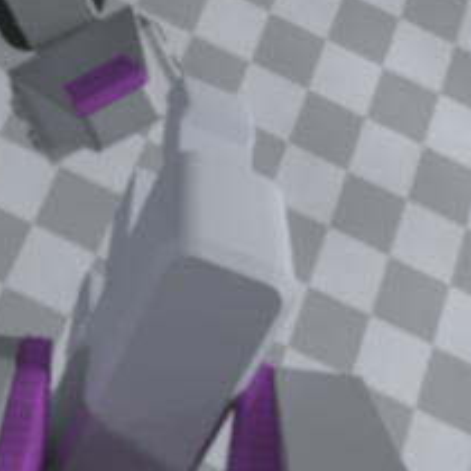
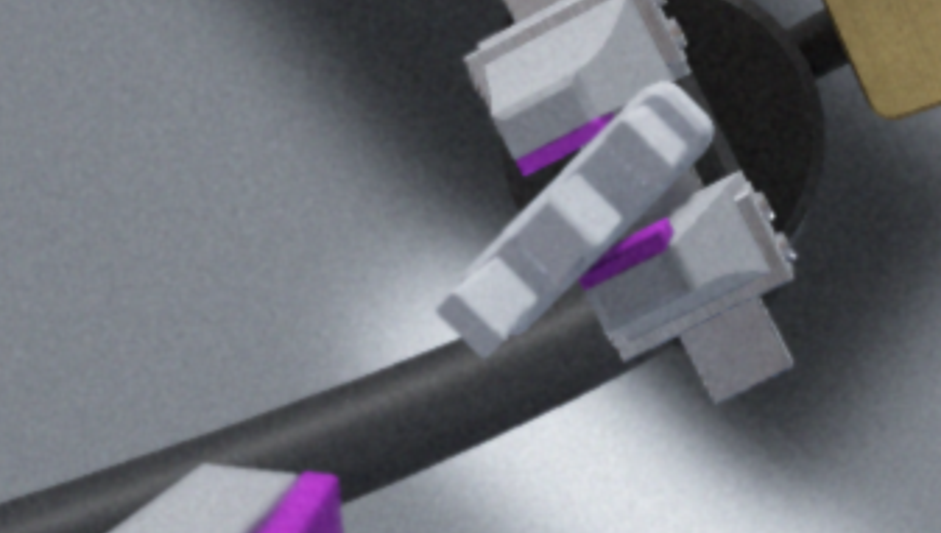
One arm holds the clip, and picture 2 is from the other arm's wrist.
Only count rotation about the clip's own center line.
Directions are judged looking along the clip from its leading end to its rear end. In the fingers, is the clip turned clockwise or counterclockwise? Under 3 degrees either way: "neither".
Counterclockwise

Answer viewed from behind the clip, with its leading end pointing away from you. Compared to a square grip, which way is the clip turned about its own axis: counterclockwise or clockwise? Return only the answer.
Clockwise

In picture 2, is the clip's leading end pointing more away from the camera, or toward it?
Toward

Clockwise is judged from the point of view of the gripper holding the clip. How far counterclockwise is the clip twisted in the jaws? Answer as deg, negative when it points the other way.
-18.0
